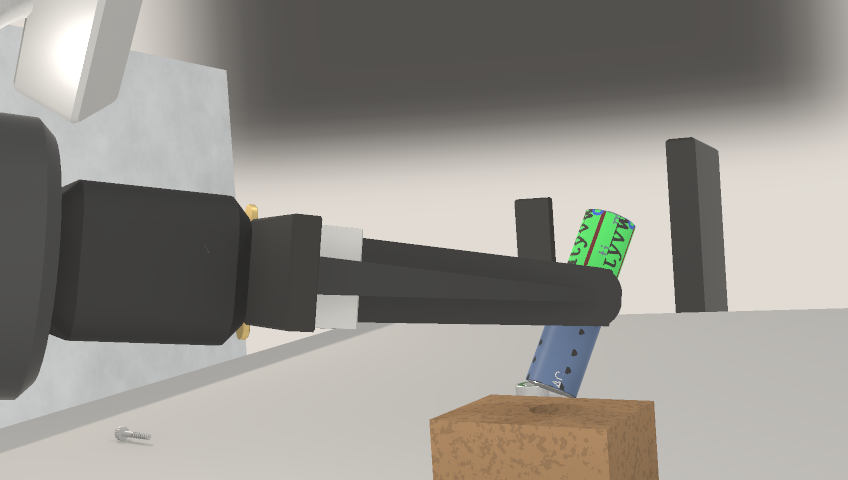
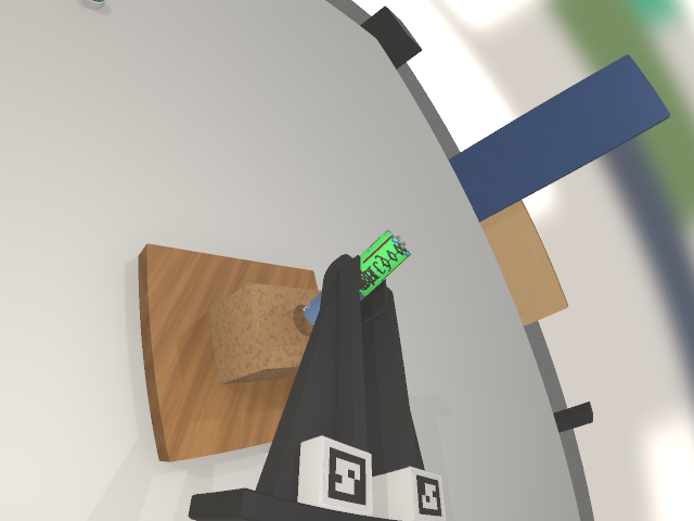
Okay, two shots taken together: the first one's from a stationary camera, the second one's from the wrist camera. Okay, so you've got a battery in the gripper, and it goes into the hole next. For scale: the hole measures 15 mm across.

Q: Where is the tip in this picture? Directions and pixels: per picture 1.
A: (550,389)
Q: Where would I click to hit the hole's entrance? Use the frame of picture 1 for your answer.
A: (557,408)
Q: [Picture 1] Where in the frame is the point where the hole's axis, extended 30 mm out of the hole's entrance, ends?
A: (550,297)
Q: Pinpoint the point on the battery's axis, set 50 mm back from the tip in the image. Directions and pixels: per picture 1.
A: (611,218)
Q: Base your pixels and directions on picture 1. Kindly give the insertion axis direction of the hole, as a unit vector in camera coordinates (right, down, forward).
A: [0.07, 1.00, 0.02]
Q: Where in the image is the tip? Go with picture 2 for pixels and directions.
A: (314,320)
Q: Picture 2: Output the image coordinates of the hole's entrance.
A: (306,320)
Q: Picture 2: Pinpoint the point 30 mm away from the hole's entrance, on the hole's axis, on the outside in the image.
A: (355,296)
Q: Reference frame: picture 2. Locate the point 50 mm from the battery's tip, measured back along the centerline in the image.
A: (399,241)
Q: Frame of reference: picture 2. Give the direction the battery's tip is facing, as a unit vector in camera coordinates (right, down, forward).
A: [-0.72, 0.67, 0.16]
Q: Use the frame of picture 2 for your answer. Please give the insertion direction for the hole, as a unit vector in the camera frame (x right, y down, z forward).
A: [-0.73, 0.41, 0.55]
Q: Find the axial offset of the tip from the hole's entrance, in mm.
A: 5.6 mm
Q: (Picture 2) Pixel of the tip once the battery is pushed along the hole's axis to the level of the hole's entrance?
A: (305,324)
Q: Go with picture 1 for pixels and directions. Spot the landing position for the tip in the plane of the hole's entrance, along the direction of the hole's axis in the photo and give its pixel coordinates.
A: (551,410)
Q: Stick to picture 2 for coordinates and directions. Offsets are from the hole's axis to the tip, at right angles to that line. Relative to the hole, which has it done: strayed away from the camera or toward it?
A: toward
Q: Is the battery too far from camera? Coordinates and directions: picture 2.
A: No
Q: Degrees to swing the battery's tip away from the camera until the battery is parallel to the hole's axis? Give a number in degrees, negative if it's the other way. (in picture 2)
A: 22
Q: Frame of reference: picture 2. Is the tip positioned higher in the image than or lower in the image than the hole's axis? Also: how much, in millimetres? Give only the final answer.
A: Lower, 1.5 mm
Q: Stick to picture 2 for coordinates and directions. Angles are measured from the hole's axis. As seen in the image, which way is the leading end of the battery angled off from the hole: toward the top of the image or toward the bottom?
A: bottom
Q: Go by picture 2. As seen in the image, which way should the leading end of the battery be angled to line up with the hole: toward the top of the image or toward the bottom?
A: top
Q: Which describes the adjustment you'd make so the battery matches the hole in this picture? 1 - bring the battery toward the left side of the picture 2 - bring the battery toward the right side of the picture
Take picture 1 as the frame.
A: 2
